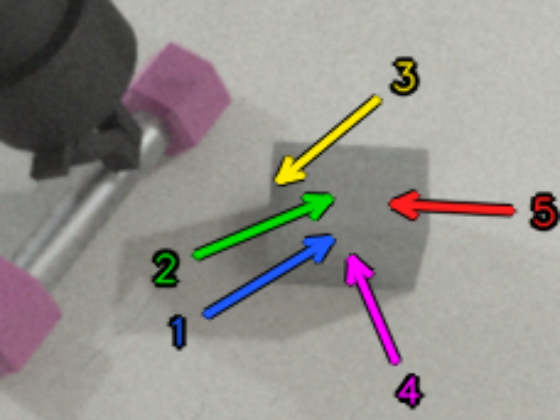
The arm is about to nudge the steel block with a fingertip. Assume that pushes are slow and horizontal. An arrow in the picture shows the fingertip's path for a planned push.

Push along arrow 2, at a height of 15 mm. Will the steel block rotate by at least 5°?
Yes

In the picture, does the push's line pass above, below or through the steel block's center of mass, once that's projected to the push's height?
Above it

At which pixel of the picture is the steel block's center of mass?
(344, 217)

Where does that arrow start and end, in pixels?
From (197, 255) to (328, 199)
